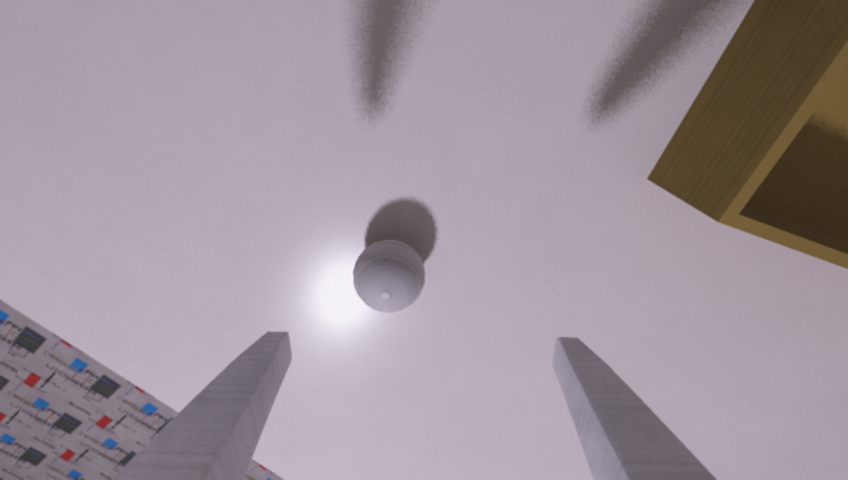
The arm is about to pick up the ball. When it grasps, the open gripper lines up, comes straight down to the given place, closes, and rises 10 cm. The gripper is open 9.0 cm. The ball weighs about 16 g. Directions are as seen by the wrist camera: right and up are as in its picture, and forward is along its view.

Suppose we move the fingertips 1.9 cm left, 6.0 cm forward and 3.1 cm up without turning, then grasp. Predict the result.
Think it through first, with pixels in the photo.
Open fingertips: (292, 248) and (475, 252)
Their height above the table: 2.2 cm
Way in: clear.
The fingers overlap it by 1.1 cm from their tips.
They meet a corner or a slope.
That's too steep for friction to hold.
Answer: It slips out of the fingers as they lift.

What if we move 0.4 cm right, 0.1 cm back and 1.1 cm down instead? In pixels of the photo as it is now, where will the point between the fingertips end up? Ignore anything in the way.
(433, 379)

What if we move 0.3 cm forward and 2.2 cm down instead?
(422, 407)
